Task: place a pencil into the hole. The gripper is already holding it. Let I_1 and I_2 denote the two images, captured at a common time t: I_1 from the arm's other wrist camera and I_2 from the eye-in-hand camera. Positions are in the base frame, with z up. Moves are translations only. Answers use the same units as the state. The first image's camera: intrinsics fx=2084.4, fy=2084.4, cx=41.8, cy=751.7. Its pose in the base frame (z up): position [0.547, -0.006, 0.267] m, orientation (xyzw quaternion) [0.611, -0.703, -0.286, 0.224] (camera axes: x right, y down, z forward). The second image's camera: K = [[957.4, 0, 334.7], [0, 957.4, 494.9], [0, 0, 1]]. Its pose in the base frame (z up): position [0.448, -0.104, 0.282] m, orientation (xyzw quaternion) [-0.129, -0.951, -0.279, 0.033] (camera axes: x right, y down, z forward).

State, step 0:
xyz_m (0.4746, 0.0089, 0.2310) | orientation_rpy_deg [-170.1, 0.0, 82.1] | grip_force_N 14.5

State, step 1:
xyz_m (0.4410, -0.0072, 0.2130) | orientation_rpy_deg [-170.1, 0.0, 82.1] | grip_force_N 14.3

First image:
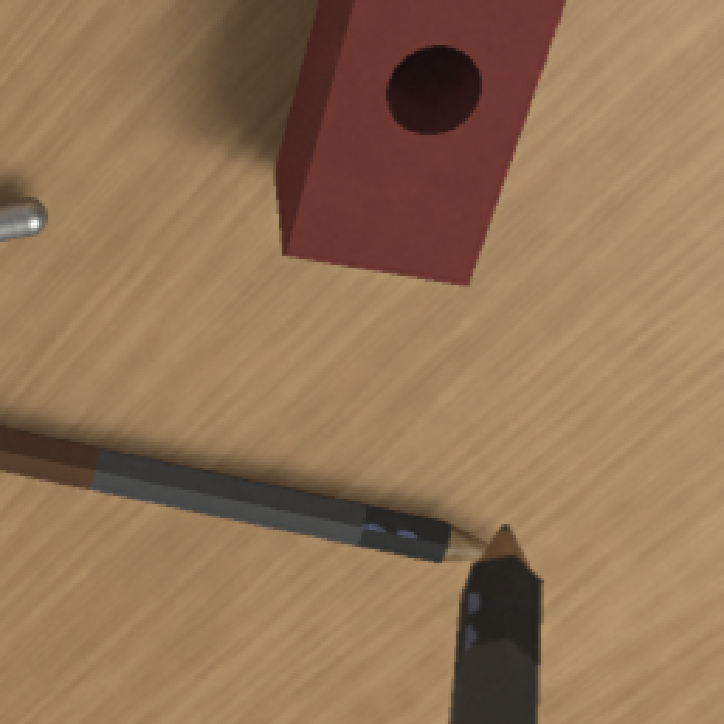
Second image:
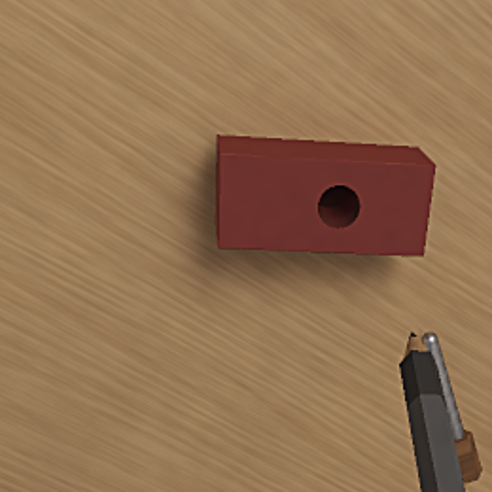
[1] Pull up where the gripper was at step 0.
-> (0.4746, 0.0089, 0.2310)

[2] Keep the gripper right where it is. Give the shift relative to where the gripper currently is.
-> (0.0000, 0.0000, 0.0000)

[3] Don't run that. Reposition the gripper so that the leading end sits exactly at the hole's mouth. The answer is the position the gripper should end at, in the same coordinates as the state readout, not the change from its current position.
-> (0.4431, -0.0095, 0.1270)

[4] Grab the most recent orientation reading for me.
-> [-170.1, 0.0, 82.1]
